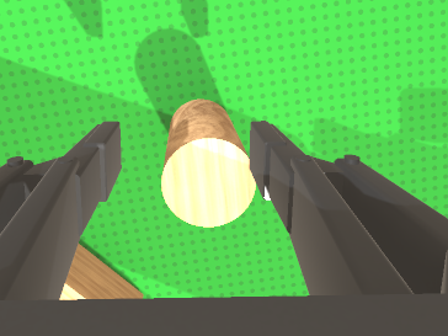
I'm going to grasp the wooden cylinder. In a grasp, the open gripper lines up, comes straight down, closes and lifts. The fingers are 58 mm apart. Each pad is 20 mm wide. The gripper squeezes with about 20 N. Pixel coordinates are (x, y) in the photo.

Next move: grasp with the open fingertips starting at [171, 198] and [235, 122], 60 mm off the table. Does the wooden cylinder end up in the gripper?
Yes
